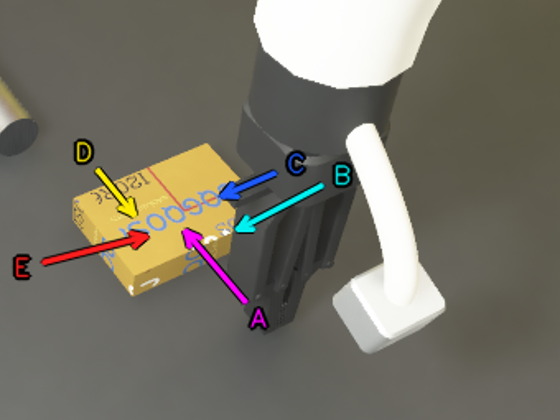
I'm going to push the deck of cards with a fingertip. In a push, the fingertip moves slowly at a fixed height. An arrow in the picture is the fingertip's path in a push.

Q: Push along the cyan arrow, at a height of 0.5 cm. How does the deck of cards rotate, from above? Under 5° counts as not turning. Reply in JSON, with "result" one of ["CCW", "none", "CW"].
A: {"result": "CW"}
